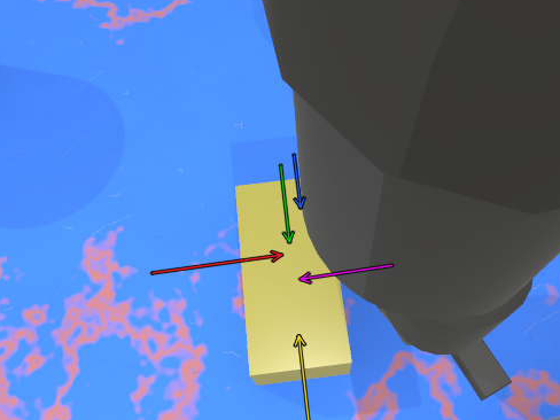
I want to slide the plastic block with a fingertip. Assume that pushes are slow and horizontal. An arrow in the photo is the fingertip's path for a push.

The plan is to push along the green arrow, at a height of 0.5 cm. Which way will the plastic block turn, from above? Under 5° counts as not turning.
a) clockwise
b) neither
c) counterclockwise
b
